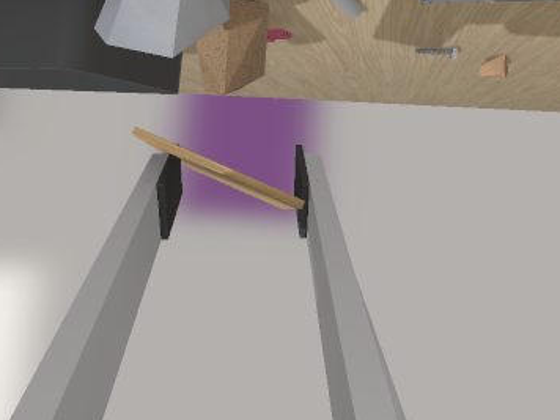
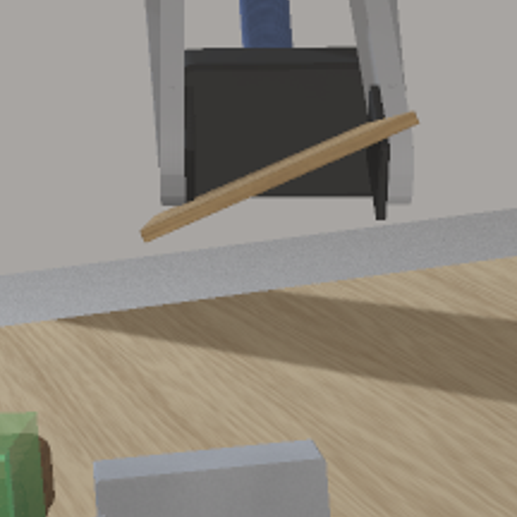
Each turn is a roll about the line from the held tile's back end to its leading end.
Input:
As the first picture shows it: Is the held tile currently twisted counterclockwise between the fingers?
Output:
no

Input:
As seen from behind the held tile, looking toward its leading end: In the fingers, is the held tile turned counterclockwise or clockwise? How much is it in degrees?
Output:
23° clockwise
